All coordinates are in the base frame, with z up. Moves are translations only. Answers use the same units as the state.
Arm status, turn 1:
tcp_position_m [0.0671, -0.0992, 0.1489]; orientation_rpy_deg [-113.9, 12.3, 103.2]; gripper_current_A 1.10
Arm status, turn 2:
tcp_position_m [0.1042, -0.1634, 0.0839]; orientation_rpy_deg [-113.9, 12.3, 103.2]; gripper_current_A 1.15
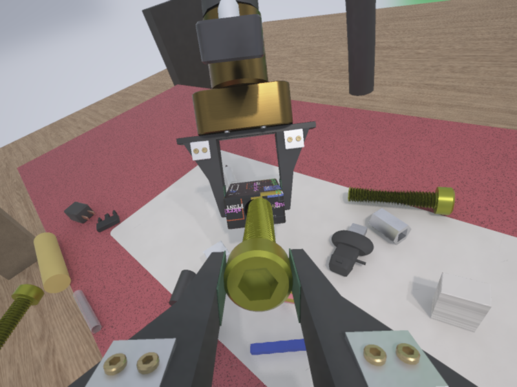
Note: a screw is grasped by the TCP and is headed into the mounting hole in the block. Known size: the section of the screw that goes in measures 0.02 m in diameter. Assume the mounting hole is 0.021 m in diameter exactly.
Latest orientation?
[-113.9, 12.3, 103.2]
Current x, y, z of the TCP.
[0.1042, -0.1634, 0.0839]
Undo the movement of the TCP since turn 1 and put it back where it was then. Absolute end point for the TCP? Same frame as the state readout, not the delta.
[0.0671, -0.0992, 0.1489]
